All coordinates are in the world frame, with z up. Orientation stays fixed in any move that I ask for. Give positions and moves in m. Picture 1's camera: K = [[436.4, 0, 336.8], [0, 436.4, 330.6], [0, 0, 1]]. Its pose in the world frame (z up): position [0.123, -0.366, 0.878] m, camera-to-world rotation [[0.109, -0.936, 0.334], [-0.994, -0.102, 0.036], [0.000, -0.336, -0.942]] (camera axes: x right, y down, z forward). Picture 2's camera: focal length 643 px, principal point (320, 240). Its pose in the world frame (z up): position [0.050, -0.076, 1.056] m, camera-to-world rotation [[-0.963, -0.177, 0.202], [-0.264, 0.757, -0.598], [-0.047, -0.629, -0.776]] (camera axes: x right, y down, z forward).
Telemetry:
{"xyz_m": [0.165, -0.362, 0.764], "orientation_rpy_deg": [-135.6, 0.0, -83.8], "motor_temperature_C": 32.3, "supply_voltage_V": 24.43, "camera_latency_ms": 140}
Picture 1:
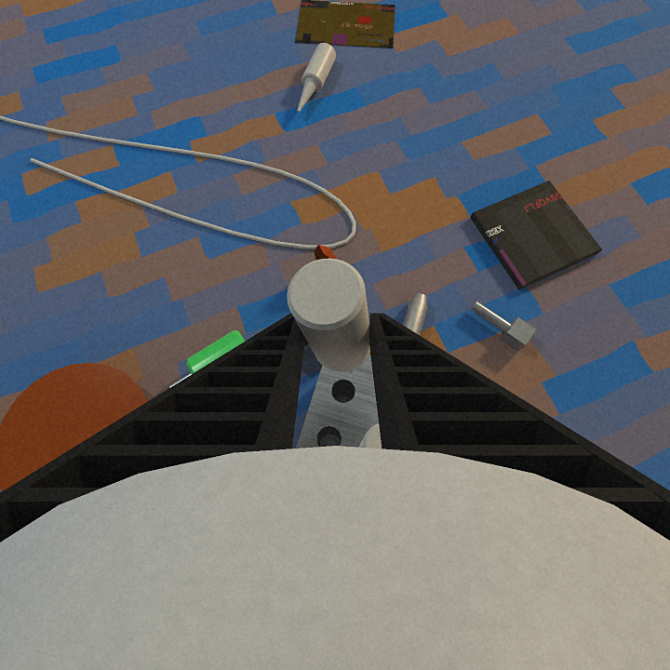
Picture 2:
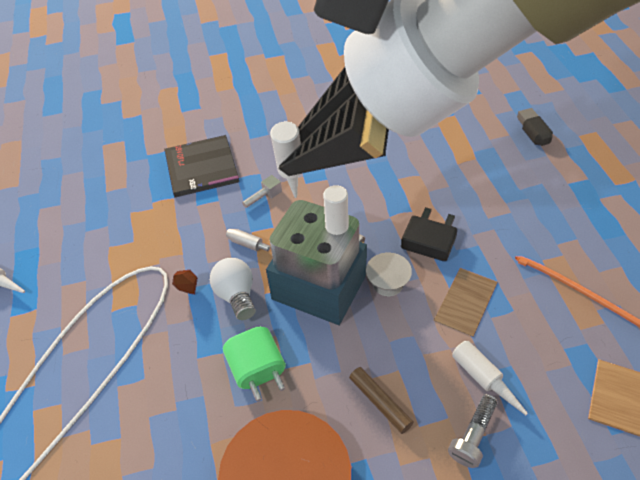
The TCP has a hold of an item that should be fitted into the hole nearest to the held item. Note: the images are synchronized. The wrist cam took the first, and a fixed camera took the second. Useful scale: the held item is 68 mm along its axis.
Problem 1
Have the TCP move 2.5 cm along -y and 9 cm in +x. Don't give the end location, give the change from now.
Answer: [0.090, -0.025, 0.000]
